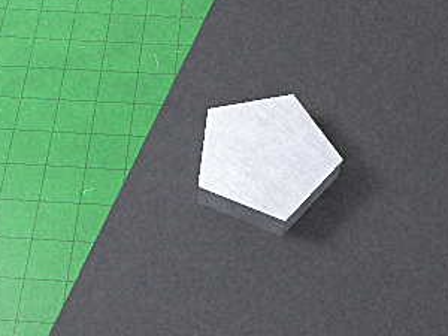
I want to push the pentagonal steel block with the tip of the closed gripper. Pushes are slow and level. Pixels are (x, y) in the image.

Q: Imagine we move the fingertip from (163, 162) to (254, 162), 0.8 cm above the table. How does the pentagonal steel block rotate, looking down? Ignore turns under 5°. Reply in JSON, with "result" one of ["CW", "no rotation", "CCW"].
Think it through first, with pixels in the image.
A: In the image, it goes mostly right.
The center of mass is at (264, 161).
The push's line passes through the center of mass.
Pushing right, through the center of mass, slides it with almost no turn.
Answer: {"result": "no rotation"}
